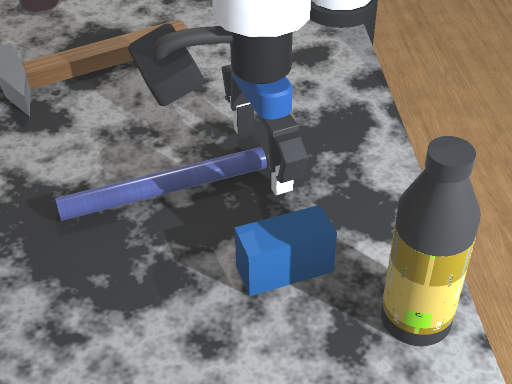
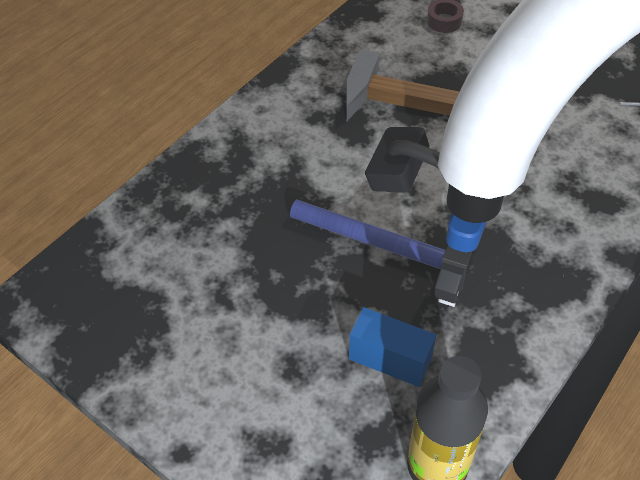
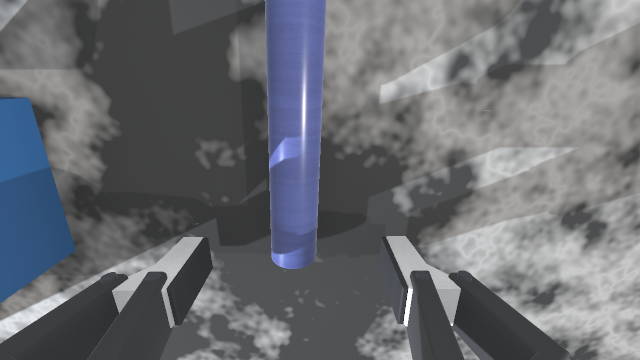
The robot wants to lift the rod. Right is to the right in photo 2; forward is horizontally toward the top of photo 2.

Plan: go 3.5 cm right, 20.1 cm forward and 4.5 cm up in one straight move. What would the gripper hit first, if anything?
The rod
